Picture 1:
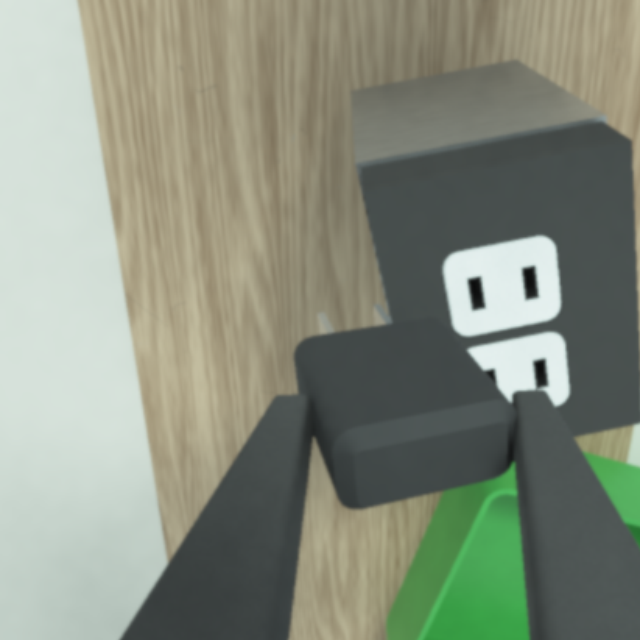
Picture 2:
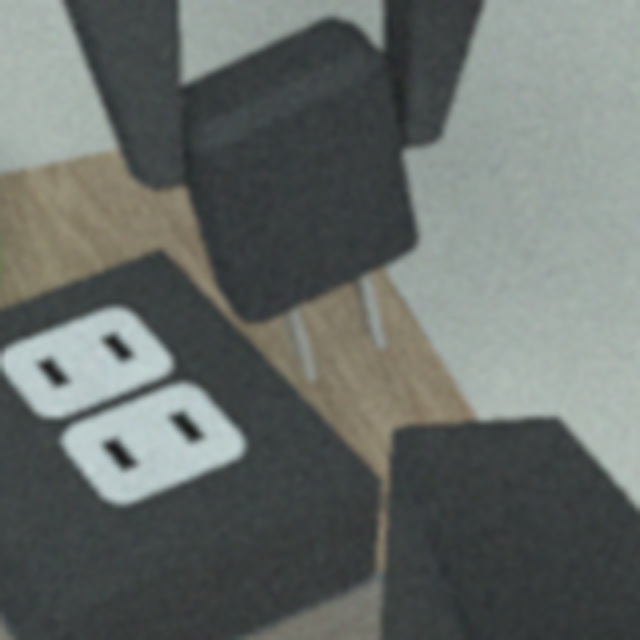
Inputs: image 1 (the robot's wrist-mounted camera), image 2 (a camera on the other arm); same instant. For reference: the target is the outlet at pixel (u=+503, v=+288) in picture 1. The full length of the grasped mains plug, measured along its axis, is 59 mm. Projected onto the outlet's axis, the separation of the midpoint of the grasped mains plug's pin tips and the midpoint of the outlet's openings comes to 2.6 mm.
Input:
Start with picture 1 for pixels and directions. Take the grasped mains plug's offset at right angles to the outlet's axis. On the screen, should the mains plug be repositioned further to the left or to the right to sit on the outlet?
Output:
It should be repositioned further to the right.
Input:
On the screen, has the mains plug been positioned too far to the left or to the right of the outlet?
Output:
It has been positioned too far to the left.
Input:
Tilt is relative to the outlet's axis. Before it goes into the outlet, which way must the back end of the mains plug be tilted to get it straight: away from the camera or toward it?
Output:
The back end must be tilted 4° toward the camera.
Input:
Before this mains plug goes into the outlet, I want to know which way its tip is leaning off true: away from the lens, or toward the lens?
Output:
Toward the lens
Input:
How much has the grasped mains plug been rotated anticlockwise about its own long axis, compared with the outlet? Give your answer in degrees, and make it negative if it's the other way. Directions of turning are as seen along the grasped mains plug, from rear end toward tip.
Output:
-8
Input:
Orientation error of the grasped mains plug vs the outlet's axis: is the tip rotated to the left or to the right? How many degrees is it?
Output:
Left, 12 degrees
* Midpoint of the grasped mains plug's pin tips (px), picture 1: (349, 320)
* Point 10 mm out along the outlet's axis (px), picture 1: (511, 305)
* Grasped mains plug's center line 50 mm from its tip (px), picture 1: (416, 434)
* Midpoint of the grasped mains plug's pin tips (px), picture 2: (340, 355)
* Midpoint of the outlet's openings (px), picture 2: (153, 440)
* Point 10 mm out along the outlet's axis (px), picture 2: (150, 394)
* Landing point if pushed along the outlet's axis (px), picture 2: (339, 367)
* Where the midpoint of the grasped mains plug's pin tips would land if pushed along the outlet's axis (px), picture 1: (349, 316)
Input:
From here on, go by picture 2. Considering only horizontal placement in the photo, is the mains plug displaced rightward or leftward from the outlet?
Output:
It's displaced rightward.
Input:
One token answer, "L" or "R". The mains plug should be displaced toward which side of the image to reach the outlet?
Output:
L
